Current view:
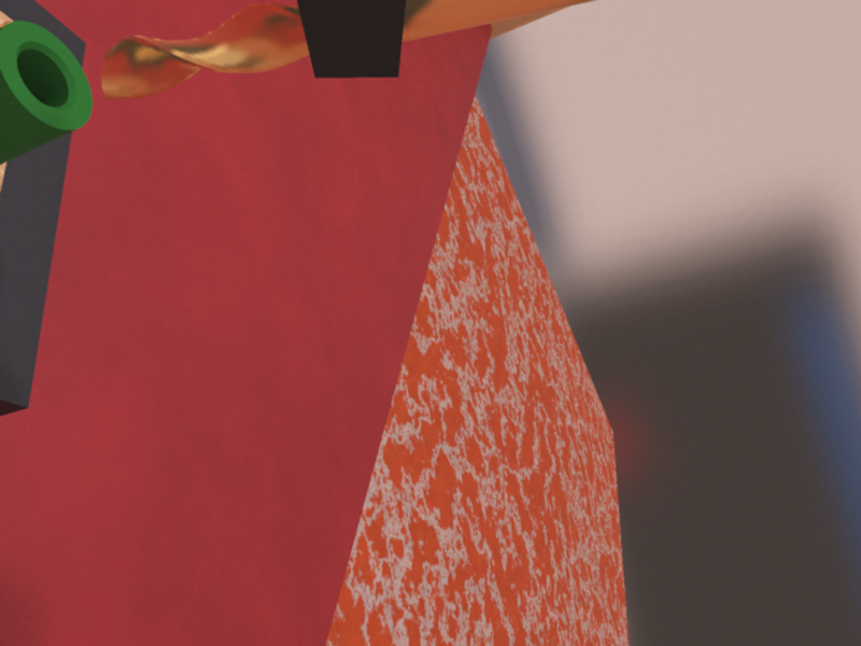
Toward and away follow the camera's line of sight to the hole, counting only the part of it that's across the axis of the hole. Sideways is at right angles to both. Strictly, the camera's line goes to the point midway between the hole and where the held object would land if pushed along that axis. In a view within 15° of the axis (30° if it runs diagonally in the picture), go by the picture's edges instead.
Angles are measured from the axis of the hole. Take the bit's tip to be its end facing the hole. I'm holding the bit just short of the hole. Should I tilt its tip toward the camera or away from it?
Toward the camera.
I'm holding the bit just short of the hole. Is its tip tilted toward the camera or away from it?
Away from the camera.
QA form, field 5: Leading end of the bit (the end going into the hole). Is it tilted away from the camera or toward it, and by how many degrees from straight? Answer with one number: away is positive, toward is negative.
6°
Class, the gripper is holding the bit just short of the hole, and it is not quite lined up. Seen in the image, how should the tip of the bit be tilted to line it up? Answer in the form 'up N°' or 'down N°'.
down 9°
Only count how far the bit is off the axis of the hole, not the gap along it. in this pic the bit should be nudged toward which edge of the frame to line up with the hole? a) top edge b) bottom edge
a
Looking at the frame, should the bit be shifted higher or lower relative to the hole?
Higher
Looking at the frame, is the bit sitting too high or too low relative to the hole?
Too low
